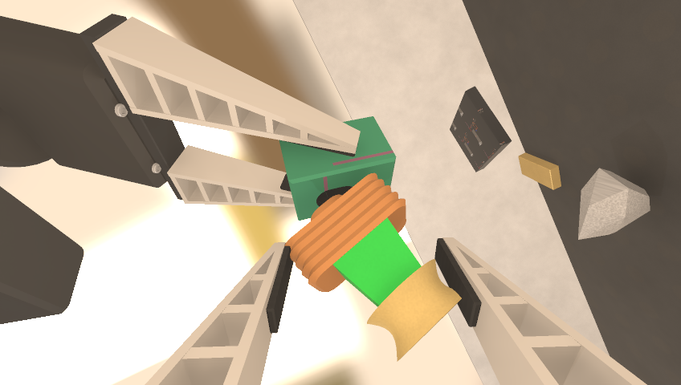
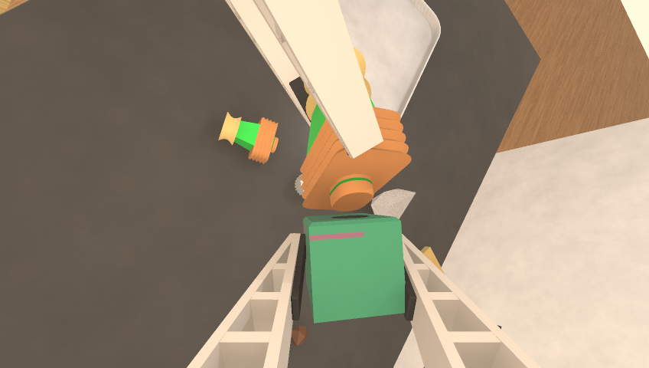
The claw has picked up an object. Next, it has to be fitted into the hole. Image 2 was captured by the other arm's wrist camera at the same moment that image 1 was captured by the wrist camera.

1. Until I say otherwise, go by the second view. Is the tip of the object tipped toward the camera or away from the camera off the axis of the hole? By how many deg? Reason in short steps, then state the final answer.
If it were straight, the object would be seen about 90° from end-on
It's seen about 111° from end-on
Its tail end leans 111 - 90 = 21° away from the camera, so its tip points toward the camera
So: Toward, 21°
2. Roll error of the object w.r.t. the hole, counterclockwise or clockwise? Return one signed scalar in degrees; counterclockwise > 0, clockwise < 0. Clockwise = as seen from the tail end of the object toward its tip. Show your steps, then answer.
Across its tip, its midline runs from (336, 201) to (367, 203)
Matched to the hole, that would run from (334, 203) to (369, 201)
So it's rolled about 14° counterclockwise
So: 14
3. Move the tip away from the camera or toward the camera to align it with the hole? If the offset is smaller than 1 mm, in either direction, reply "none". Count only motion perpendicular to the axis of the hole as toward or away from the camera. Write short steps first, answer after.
The second view: tip at (352, 202), hole at (350, 216)
The first view: tip at (327, 209), hole at (337, 197)
Let g be the gap along the axis, d the offset away from the second view's camera, and s the offset to the right in the second view
s ≈ 1.0 mm
In the second view it looks 4.7 mm out along the axis: 1.0 g + 0.05 d = 4.7
In the first view it looks -5.3 mm across the axis (right is positive): 0.93 d - 0.37 s = -5.3
Solving: g = 5.0 mm, d = -5.3 mm
So: Away
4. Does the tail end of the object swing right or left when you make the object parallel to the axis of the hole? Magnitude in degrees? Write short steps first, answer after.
Tip at (352, 202)
20 mm back along its center line: (345, 152)
If it were straight, that would be at (348, 144)
The difference has a component of 4.2 px left
At about 2.81 px/mm, that's 4.2 / 2.81 = 1.5 mm
Its tail end leans asin(1.5 / 20) = 4° that way, so its tip points right
So: Right, 4°
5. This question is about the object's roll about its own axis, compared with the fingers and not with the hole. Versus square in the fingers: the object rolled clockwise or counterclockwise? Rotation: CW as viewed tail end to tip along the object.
Counterclockwise
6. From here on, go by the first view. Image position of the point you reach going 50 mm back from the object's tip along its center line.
(416, 307)
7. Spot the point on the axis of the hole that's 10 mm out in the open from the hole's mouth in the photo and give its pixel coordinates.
(343, 216)
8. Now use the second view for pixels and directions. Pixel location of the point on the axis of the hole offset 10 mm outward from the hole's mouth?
(348, 188)
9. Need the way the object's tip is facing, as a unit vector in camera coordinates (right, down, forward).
[0.10, 0.91, -0.41]
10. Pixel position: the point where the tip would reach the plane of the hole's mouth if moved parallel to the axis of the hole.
(353, 217)
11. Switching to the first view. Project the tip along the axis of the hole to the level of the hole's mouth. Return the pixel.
(324, 200)
